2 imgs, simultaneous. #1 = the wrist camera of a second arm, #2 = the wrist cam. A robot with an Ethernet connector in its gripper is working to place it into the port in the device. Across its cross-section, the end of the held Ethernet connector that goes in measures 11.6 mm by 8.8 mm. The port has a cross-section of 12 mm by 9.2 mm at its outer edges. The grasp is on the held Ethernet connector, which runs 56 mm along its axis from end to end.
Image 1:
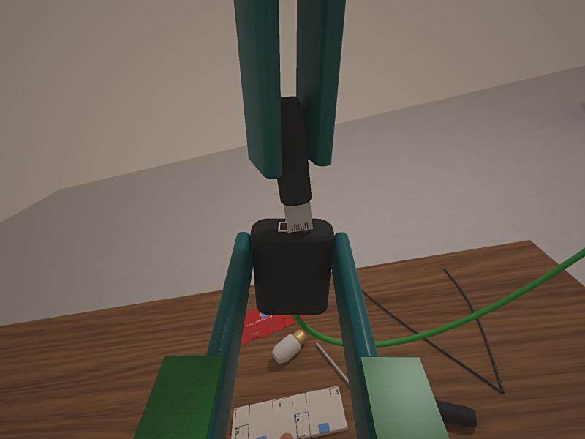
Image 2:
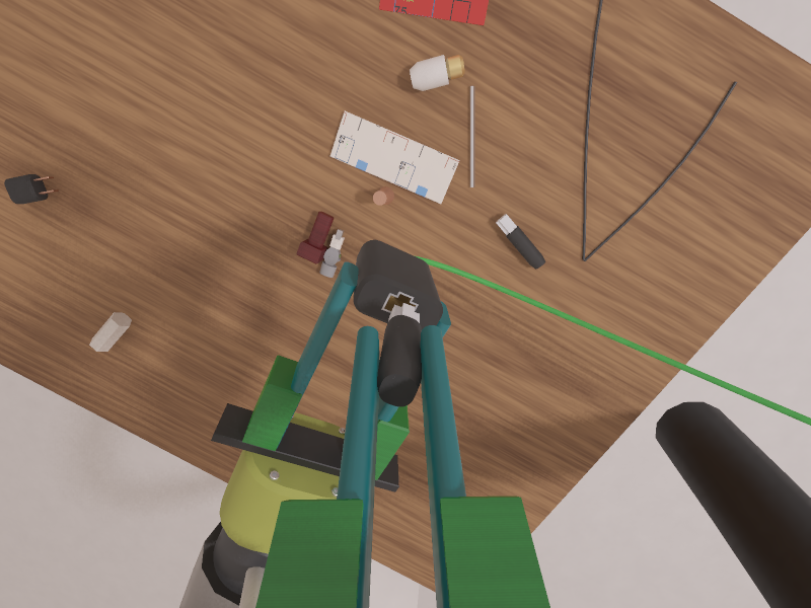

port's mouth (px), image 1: [292, 226]
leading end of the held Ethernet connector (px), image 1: [299, 227]
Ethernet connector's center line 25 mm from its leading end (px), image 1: [293, 177]
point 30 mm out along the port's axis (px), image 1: [293, 166]
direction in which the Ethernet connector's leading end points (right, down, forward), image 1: [0.12, 0.85, 0.50]
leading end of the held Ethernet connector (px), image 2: [404, 315]
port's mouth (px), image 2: [400, 306]
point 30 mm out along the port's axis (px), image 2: [405, 343]
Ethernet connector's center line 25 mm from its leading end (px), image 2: [402, 342]
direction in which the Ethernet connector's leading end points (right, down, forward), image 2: [0.03, -0.40, 0.92]
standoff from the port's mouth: 1 mm
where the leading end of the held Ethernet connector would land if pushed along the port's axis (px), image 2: [404, 314]
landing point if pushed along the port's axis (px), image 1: [299, 229]

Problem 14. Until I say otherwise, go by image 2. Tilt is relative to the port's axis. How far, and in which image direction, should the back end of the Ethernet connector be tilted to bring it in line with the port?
5.7° to the right

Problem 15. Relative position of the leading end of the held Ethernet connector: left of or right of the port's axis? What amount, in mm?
1 mm right

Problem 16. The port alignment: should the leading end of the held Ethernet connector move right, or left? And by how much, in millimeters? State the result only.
1 mm left

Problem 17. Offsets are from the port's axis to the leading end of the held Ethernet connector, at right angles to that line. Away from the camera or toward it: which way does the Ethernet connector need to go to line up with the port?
toward

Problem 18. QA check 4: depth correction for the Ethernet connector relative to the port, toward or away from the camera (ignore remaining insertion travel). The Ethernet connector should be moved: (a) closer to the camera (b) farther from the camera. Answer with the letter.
a

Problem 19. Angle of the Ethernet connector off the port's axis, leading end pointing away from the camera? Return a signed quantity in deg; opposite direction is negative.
4.3
